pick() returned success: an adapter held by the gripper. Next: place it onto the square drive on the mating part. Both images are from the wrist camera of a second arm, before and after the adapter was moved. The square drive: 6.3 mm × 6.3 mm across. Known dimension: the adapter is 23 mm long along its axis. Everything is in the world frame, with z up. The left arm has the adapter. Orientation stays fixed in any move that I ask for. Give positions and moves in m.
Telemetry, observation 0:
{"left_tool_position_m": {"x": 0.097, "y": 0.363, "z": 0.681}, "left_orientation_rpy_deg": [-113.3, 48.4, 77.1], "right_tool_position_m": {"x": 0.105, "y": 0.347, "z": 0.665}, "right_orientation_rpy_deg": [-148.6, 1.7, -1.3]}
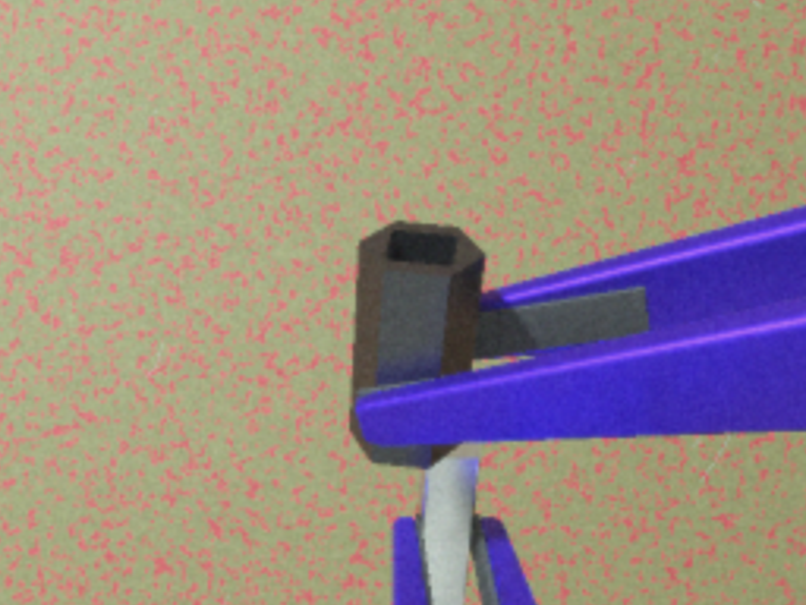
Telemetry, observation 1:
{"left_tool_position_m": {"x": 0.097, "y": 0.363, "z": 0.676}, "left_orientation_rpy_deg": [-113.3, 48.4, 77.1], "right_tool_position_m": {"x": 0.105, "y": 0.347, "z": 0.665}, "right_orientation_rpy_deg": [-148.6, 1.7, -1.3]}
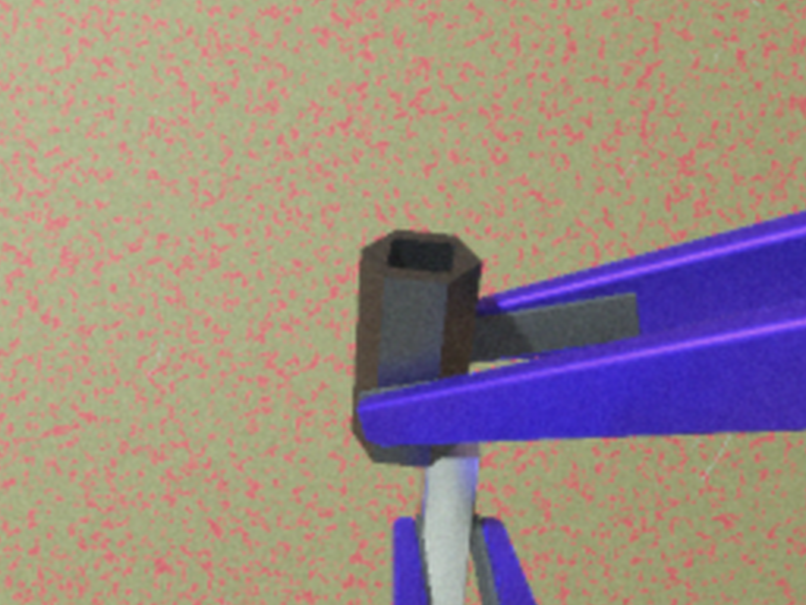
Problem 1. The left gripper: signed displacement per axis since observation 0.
{"x": 0.000, "y": 0.000, "z": -0.005}
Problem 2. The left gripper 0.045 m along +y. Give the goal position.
{"x": 0.097, "y": 0.408, "z": 0.676}
